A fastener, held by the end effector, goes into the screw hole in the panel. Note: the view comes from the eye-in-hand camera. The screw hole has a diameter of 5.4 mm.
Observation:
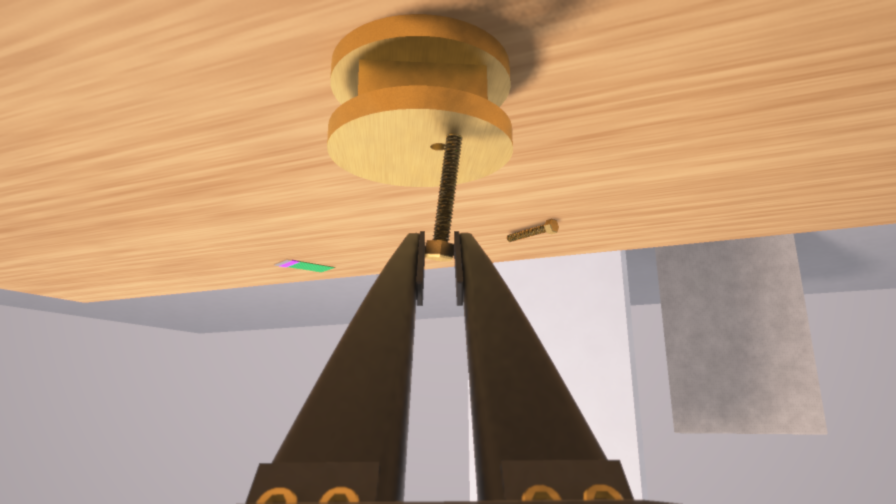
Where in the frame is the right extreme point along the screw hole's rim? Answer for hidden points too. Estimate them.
(448, 146)
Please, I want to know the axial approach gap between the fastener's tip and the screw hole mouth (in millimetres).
0.5 mm
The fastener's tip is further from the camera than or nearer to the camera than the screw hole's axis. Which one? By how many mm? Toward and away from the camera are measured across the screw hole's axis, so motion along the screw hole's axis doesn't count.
Nearer, 7.9 mm
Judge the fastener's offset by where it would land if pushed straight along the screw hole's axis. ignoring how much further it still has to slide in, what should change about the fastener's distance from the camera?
make it farther
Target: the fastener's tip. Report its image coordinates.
(454, 136)
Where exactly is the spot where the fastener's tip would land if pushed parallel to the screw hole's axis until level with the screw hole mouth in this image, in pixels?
(454, 134)
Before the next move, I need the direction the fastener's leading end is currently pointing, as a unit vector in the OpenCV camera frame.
[0.13, -0.98, 0.18]
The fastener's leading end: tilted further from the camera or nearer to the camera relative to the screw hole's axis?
Nearer
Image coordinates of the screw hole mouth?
(439, 146)
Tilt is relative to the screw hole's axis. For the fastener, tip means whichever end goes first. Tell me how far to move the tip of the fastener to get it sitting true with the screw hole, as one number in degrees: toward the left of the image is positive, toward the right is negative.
8°
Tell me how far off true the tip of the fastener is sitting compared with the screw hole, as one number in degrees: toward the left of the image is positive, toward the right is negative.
-8°
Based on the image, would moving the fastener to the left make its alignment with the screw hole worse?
No
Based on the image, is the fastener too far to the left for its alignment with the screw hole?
No
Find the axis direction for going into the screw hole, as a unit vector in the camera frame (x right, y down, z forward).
[-0.01, -0.96, 0.26]
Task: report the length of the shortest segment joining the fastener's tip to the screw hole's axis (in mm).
9.1 mm
